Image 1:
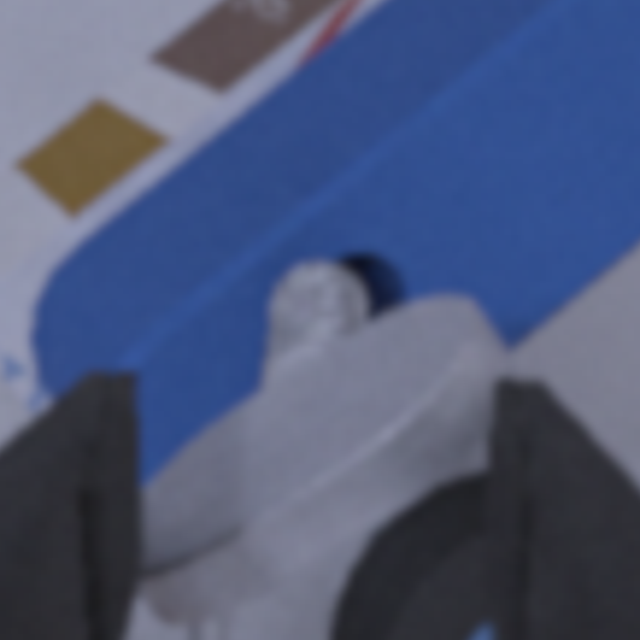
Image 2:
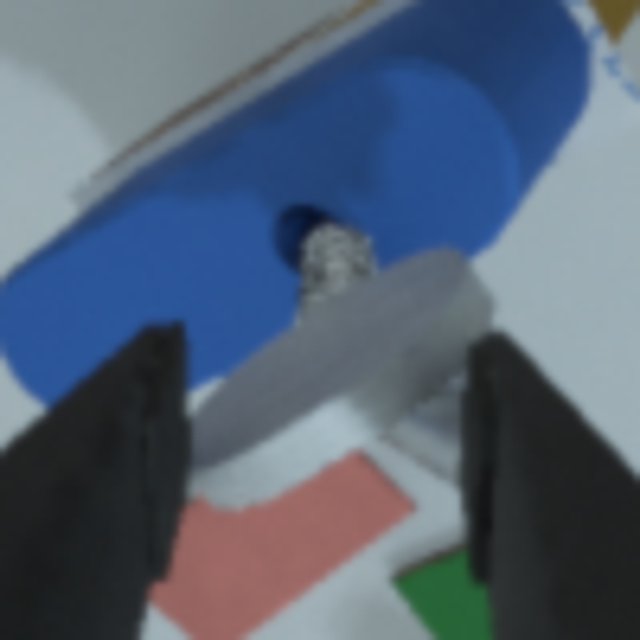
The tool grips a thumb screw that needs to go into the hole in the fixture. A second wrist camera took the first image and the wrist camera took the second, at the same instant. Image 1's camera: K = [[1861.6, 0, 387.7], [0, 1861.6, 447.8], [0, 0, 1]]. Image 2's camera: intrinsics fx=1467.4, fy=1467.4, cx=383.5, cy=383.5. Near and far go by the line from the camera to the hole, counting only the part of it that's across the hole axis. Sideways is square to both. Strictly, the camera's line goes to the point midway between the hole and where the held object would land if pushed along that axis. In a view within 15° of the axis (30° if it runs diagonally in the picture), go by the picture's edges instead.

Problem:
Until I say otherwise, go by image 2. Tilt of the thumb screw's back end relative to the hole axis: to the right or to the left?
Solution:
right

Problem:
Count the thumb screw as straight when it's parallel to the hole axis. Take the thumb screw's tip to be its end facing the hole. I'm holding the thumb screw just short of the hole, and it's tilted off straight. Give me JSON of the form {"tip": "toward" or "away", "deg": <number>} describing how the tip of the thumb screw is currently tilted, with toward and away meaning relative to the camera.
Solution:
{"tip": "away", "deg": 18}

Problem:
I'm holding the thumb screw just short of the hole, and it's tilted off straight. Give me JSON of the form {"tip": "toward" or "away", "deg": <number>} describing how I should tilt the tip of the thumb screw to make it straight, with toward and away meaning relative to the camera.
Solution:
{"tip": "toward", "deg": 18}

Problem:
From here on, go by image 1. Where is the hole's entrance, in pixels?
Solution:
(358, 303)

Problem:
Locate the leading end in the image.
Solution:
(319, 304)

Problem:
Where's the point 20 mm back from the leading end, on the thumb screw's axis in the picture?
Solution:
(312, 401)

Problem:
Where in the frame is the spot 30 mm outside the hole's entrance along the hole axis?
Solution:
(505, 401)

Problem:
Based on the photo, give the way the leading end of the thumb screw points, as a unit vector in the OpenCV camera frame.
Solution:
[-0.01, -0.43, 0.90]

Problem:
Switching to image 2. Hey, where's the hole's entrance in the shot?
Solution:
(309, 242)

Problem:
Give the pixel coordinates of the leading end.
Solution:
(339, 259)

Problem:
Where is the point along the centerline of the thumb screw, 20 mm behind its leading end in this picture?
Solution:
(335, 334)

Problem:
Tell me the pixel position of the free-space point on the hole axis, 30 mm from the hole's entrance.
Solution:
(181, 380)

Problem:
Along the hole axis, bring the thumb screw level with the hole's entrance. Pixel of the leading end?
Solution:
(344, 253)

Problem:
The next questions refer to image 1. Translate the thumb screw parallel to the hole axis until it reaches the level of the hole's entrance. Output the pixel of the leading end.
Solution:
(314, 300)
